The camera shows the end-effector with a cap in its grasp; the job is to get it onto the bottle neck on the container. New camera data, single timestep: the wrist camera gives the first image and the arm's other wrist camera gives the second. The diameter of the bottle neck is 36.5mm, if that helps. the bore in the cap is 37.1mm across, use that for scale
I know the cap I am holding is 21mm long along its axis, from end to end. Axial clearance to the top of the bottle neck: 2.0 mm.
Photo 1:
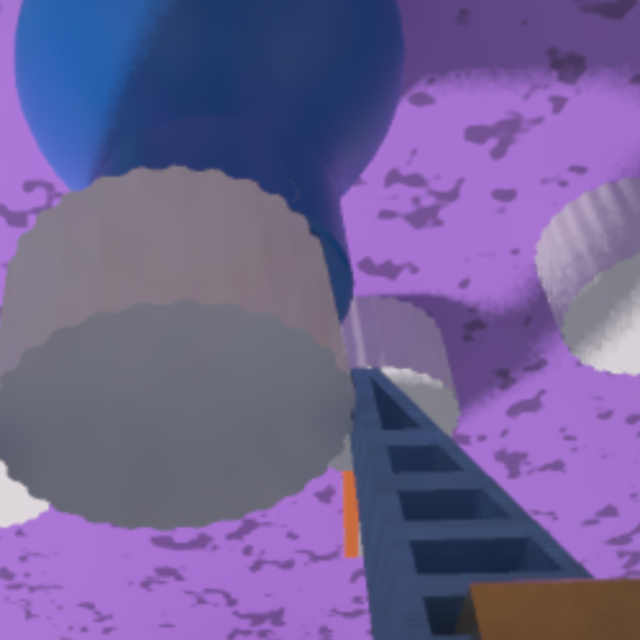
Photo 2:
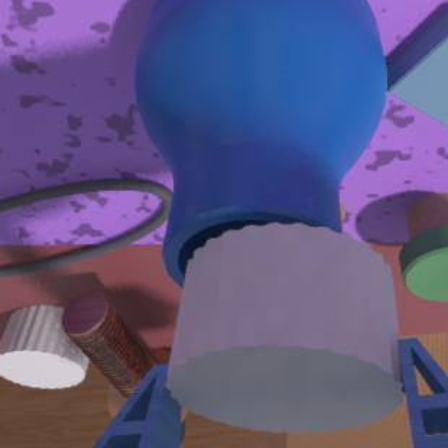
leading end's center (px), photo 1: (168, 290)
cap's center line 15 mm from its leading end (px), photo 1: (172, 384)
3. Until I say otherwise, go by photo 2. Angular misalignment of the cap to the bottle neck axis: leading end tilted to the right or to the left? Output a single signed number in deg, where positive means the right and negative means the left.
2
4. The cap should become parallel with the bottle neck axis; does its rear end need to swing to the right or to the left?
right
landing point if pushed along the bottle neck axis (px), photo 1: (168, 279)
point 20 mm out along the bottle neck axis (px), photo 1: (221, 428)
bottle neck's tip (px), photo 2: (253, 265)
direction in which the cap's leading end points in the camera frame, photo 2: [0.04, -0.69, 0.73]
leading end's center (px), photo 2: (289, 281)
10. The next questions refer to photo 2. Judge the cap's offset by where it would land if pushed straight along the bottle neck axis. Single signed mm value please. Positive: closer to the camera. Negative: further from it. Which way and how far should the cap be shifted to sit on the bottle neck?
3
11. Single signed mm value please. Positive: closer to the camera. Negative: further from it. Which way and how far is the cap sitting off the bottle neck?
-3
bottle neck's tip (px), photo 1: (217, 300)
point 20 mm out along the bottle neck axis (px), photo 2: (248, 368)
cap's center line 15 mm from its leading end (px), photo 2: (286, 358)
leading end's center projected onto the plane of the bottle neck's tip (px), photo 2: (289, 272)
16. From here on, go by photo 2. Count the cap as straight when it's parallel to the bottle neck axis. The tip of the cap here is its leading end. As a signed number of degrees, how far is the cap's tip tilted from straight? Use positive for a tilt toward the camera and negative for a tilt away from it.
+2°
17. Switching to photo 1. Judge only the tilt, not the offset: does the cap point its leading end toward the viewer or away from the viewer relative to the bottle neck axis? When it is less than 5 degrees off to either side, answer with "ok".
ok
